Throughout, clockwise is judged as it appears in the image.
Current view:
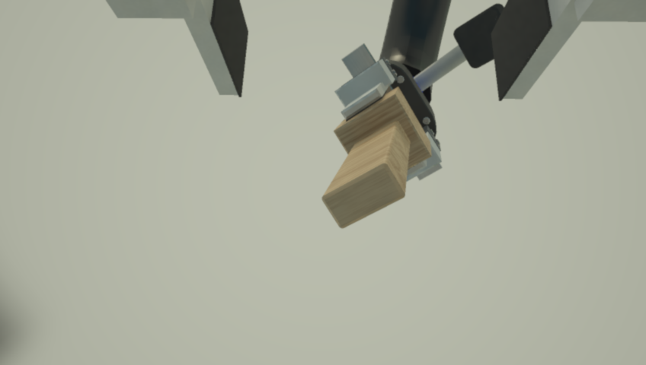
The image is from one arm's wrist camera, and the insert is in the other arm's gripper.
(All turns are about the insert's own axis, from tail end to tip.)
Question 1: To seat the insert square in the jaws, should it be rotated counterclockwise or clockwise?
counterclockwise
